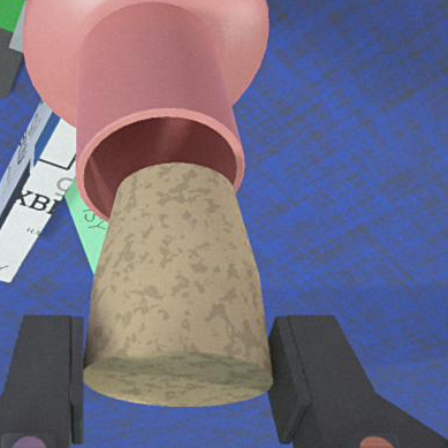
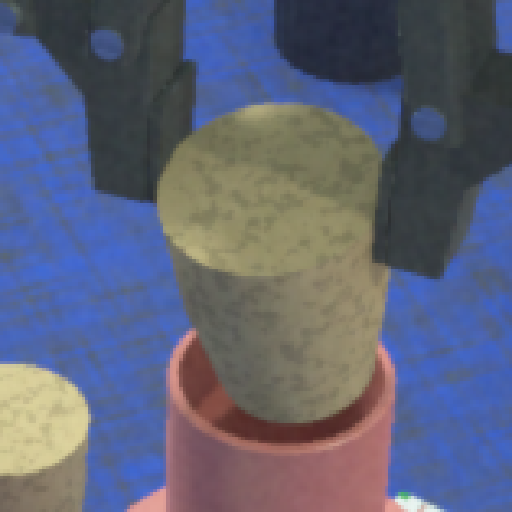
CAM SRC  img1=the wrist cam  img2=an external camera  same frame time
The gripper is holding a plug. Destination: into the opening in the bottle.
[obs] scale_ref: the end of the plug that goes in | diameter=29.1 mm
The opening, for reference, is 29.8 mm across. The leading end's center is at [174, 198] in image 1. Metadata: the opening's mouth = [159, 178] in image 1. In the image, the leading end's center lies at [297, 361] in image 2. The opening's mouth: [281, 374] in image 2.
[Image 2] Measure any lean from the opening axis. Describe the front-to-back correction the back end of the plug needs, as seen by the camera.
Leaning away from the camera

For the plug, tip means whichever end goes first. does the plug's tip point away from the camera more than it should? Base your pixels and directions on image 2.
yes

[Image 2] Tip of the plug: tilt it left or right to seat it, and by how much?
Left by 7°

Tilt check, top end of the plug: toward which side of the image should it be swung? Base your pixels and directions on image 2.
Right

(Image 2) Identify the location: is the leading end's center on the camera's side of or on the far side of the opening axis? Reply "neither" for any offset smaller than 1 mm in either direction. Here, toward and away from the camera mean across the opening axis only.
camera's side

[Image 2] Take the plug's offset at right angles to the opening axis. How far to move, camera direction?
2.0 mm away from the camera.
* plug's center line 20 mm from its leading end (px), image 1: [174, 293]
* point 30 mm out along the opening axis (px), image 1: [174, 304]
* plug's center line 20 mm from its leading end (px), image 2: [283, 268]
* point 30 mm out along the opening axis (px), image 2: [289, 208]
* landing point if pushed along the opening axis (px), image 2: [296, 384]
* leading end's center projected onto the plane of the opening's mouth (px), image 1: [172, 182]
